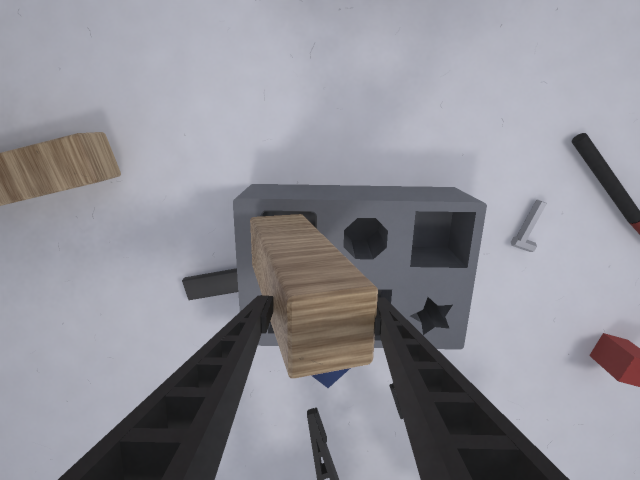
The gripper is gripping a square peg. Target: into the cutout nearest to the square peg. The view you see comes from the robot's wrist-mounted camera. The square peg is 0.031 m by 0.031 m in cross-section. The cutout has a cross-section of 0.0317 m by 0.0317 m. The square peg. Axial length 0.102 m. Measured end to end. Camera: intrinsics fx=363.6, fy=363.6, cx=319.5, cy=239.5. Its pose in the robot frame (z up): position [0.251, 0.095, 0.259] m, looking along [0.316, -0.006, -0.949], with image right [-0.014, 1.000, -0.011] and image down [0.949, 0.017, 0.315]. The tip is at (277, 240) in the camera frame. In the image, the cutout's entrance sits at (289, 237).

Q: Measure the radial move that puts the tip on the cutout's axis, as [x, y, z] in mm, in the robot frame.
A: [0.1, 6.1, 0.0]
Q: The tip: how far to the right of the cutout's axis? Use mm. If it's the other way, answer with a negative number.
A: -6
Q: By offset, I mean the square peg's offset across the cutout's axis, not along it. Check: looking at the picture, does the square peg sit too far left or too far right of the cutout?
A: Too far left
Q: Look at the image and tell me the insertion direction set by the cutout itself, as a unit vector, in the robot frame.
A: [0.00, 0.00, -1.00]
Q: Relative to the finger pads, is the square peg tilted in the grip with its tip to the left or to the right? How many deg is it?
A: Left, 17.5 deg
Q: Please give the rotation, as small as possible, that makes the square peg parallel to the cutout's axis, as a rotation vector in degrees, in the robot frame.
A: [17, 0, 0]
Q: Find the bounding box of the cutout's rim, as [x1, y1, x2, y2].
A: [261, 211, 315, 262]
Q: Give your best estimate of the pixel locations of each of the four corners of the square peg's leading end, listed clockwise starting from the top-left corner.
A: (251, 218), (301, 215), (301, 261), (254, 265)
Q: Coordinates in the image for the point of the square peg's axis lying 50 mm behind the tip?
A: (297, 273)
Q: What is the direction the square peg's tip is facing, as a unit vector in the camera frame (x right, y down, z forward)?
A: [-0.29, -0.30, 0.91]
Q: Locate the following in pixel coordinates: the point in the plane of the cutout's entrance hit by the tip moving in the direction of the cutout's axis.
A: (278, 237)
